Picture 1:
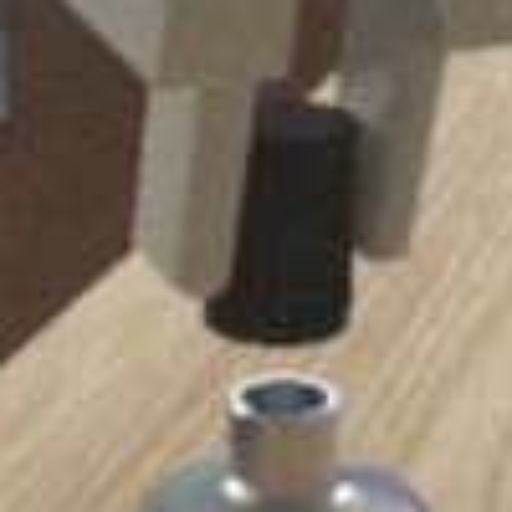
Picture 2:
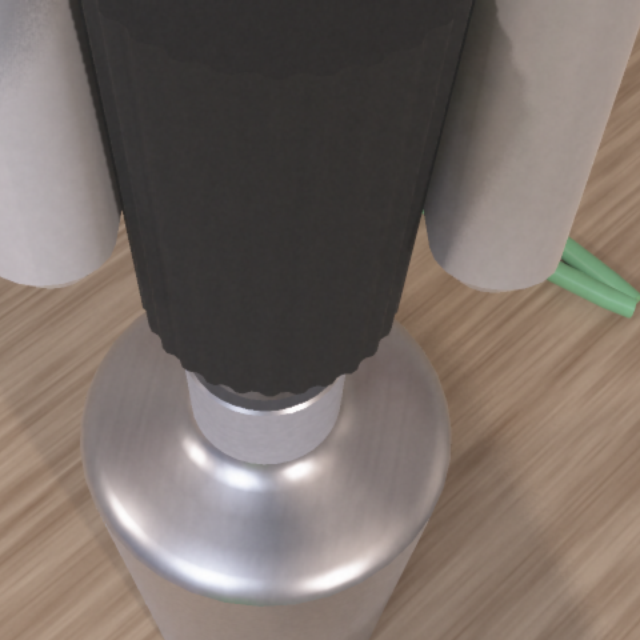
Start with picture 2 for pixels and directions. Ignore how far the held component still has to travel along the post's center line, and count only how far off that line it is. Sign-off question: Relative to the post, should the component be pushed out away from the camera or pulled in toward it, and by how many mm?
Out away from the camera, 1.8 mm
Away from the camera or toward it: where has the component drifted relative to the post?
Toward it
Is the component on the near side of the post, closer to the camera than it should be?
Yes
